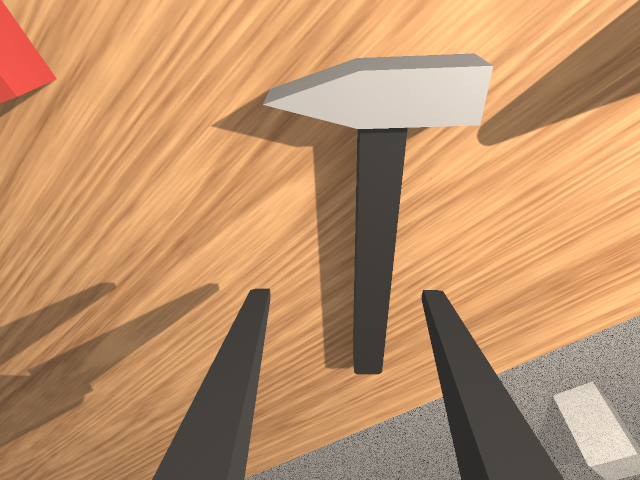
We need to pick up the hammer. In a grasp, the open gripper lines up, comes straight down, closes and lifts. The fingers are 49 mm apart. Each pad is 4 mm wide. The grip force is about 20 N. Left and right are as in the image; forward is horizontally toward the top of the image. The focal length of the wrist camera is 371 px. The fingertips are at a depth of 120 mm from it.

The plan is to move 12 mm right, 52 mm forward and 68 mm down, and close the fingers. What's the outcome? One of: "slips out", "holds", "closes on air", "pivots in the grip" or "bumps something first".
bumps something first
